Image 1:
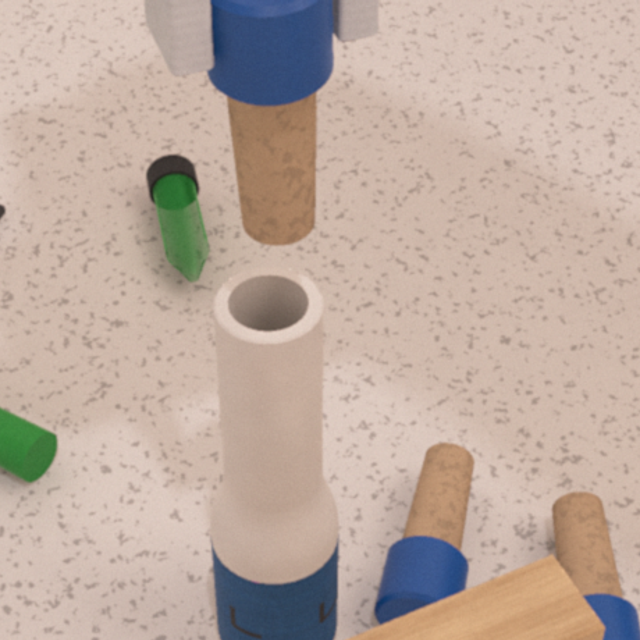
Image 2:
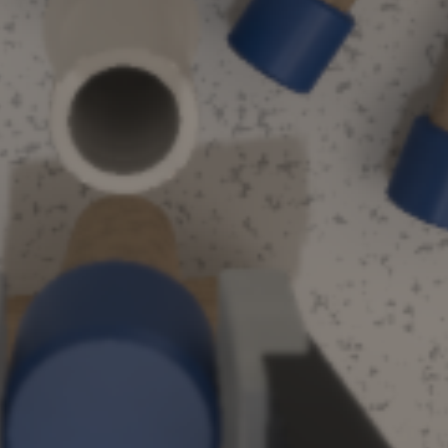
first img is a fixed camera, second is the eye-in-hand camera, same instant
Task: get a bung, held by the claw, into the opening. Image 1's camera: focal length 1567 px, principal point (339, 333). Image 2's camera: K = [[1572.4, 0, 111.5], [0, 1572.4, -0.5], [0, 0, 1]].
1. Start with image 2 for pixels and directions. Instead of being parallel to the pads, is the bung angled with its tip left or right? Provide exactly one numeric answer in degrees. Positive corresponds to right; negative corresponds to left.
2
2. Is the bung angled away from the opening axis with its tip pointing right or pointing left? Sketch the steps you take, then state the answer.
Tip at (123, 244)
30 mm back along its center line: (115, 353)
If it were straight, that would be at (125, 348)
The difference has a component of 10.5 px left
At about 10.85 px/mm, that's 10.5 / 10.85 = 1.0 mm
Its rear end leans asin(1.0 / 30) = 2° that way, so its tip points right
Answer: Right
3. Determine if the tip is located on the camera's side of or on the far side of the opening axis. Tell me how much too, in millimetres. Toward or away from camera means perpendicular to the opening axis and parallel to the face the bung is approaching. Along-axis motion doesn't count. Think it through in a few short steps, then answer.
Image 2: tip at (123, 244), opening at (124, 120)
Image 1: tip at (278, 220), opening at (268, 302)
Let g be the gap along the axis, d the offset away from image 2's camera, and s the offset to the right in image 2
s ≈ -0.5 mm
In image 2 it looks 13.6 mm out along the axis: 0.24 g + 0.97 d = 13.6
In image 1 it looks 13.1 mm out along the axis: 0.72 g - 0.66 d + 0.23 s = 13.1
Solving: g = 25.4 mm, d = 7.7 mm
Answer: Far side, 7.7 mm
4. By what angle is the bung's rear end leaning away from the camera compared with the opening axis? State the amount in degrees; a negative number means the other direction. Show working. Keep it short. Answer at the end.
If it were straight, the bung would be seen about 19° from end-on
It's seen about 19° from end-on
Its rear end leans 19 - 19 = 0°
Answer: 0
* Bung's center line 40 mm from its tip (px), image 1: (267, 12)
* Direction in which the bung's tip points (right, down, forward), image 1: [0.01, 0.68, 0.73]
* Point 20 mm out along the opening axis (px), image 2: (125, 163)
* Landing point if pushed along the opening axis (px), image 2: (121, 179)
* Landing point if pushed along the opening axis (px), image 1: (281, 332)
